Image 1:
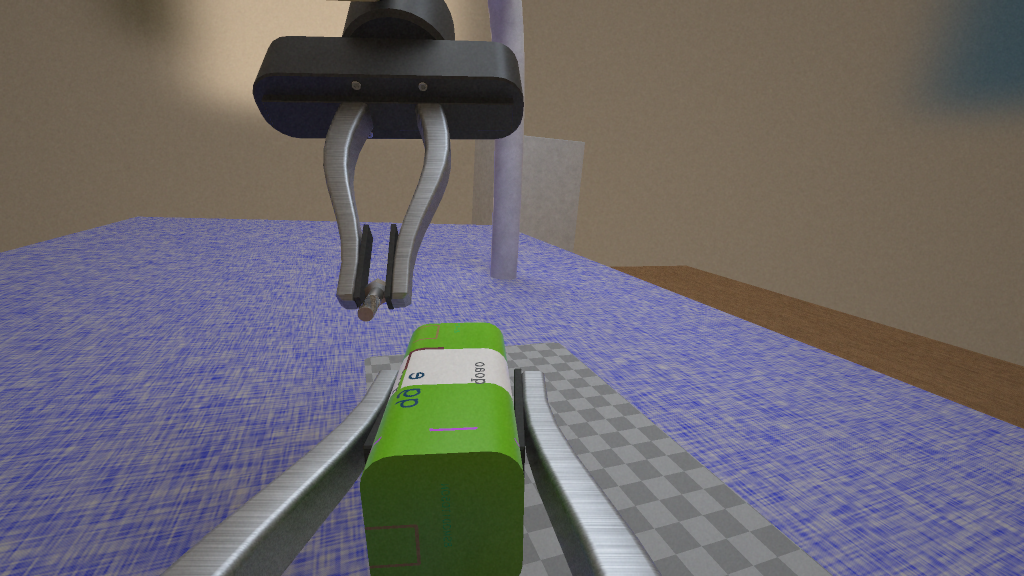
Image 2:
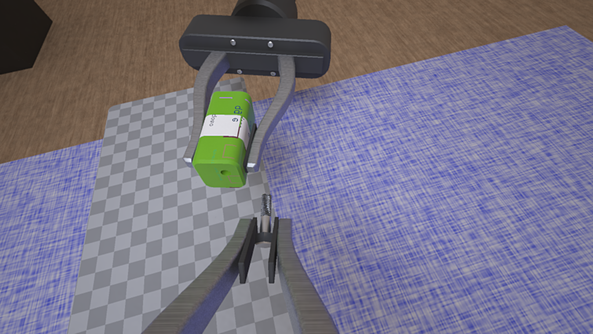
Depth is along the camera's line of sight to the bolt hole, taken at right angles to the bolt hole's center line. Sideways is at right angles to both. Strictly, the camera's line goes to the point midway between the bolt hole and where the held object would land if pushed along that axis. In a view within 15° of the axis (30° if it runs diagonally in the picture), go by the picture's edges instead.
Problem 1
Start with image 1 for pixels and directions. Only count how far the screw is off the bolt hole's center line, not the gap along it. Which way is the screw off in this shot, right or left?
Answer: It's off to the left.

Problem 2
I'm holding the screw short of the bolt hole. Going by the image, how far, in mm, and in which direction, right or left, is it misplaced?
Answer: 30 mm, left

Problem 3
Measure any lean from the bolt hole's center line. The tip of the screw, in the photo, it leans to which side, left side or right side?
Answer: right

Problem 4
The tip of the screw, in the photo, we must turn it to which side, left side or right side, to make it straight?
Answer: left
